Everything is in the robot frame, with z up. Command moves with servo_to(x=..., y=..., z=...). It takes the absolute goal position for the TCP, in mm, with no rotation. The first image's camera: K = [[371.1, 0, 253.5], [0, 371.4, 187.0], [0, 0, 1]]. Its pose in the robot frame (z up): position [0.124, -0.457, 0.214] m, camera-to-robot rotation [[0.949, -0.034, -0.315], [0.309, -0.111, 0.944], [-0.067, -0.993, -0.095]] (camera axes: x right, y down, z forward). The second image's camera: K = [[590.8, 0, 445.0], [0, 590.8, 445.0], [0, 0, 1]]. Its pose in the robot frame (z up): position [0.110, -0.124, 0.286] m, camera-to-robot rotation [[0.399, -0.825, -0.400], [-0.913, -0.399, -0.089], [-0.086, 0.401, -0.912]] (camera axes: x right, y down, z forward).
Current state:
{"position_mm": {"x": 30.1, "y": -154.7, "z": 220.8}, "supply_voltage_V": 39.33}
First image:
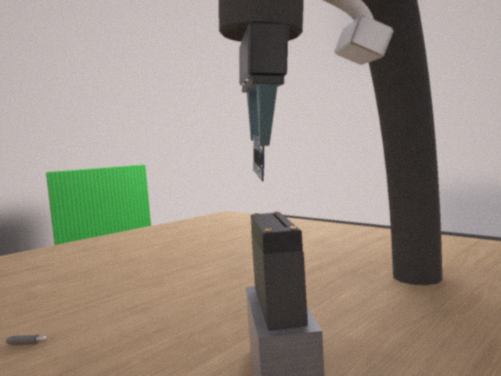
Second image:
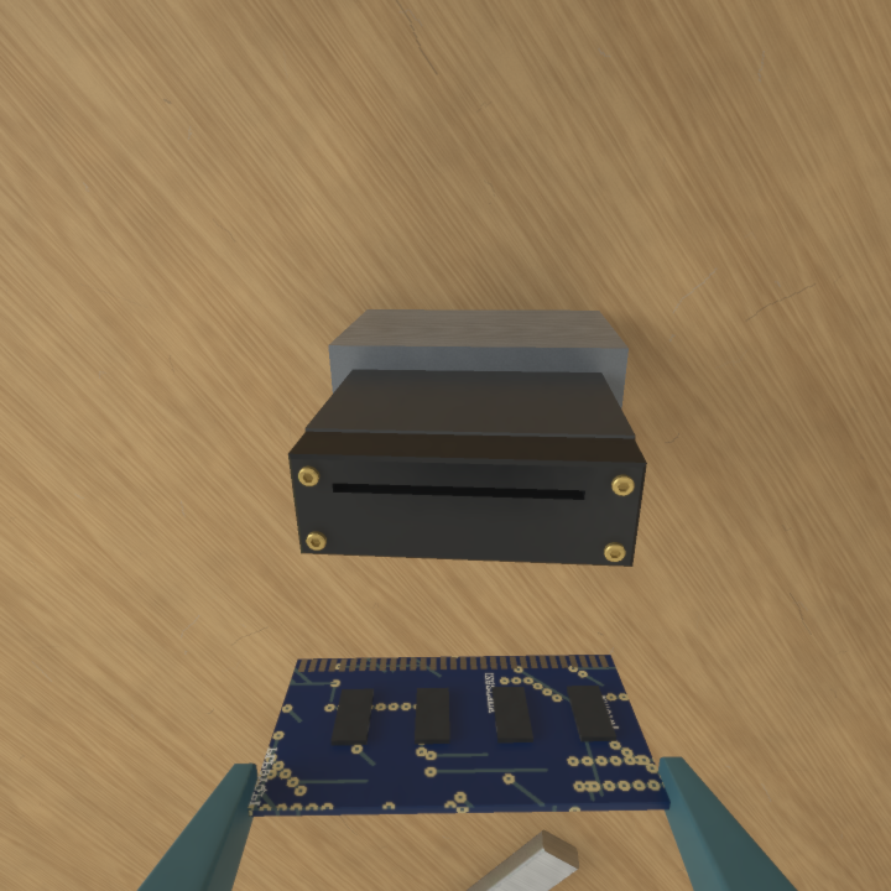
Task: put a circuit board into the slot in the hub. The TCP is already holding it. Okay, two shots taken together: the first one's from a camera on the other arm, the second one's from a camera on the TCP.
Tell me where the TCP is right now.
{"x": 30.1, "y": -154.7, "z": 220.8}
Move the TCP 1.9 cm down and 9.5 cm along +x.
servo_to(x=125.1, y=-154.7, z=201.8)
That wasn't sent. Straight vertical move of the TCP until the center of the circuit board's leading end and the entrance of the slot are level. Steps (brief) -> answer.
Now at {"x": 30.1, "y": -154.7, "z": 220.8}
Move by {"x": 0.0, "y": 0.0, "z": -40.7}
x: 30.1 + 0.0 = 30.1
y: -154.7 + 0.0 = -154.7
z: 220.8 - 40.7 = 180.1
Answer: servo_to(x=30.1, y=-154.7, z=180.1)
